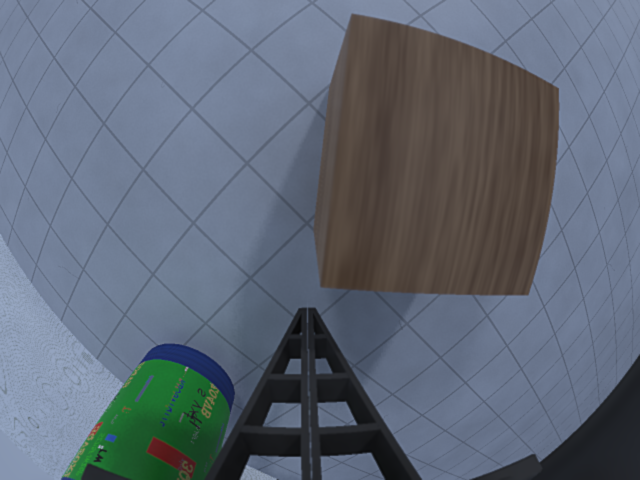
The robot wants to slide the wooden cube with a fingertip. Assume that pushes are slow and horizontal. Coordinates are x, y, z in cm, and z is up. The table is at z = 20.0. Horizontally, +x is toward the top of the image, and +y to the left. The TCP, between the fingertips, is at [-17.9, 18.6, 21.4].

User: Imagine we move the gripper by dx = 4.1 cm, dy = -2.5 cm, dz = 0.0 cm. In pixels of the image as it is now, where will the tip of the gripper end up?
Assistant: [373, 213]

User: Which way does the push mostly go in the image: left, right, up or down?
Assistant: up

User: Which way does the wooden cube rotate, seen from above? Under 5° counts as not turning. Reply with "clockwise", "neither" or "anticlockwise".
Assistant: neither
